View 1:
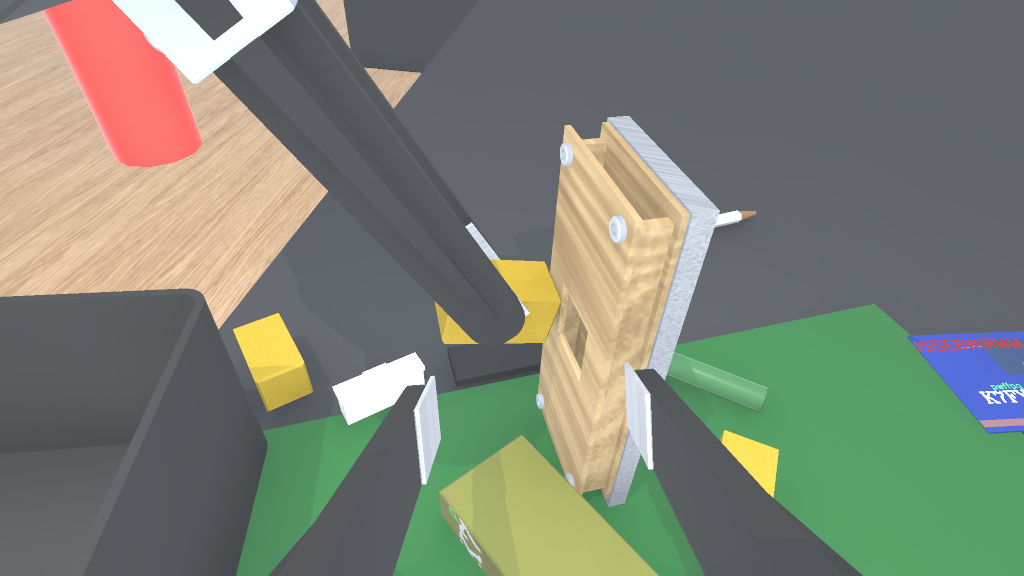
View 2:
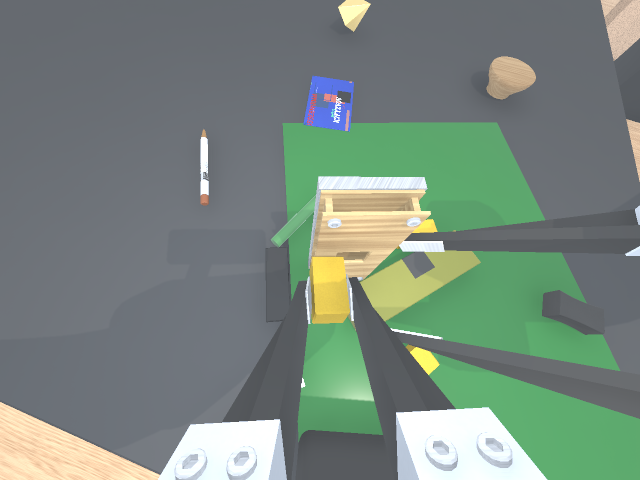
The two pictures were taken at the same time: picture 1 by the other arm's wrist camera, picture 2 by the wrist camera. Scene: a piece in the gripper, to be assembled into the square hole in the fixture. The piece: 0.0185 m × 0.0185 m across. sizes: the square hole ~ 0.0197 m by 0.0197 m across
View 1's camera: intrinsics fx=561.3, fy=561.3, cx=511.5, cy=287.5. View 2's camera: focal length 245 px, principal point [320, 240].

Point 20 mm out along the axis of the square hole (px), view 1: [506, 343]
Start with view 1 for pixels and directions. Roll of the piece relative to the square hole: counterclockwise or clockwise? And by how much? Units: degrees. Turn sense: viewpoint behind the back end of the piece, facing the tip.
3° clockwise
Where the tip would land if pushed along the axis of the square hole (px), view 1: [554, 300]
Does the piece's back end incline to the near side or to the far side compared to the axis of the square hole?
Near side
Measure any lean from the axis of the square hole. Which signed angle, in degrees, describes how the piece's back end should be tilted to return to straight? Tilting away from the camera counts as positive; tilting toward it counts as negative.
+8°
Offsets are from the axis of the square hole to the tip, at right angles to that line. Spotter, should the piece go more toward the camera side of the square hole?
Yes
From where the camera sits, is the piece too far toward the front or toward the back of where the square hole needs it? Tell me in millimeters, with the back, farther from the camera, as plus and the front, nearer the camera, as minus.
+12 mm
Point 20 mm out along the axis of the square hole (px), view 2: [354, 289]
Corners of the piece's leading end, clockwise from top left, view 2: [313, 256], [341, 256], [336, 269], [310, 269]
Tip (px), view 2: [325, 263]
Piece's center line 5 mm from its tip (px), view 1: [532, 301]
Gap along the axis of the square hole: 3 mm
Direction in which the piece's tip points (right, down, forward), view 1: [0.94, 0.02, 0.33]
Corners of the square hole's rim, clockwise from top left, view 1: [564, 287], [586, 332], [578, 378], [558, 332]
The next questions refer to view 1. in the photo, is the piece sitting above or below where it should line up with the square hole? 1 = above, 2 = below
1
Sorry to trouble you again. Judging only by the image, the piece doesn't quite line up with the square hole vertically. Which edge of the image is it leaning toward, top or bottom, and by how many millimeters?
Top, 11 mm
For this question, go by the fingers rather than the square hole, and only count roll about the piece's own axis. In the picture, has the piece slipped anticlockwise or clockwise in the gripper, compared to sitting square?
clockwise
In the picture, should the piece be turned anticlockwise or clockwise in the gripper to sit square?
anticlockwise
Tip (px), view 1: [546, 302]
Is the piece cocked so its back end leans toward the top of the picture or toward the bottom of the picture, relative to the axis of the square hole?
Up
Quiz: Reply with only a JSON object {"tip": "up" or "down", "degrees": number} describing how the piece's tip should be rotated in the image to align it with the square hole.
{"tip": "up", "degrees": 8}
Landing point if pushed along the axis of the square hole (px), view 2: [325, 259]
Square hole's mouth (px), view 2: [351, 257]
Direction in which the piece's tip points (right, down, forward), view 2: [-0.06, -0.83, 0.56]
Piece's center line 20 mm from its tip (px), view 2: [328, 294]
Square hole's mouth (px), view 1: [571, 332]
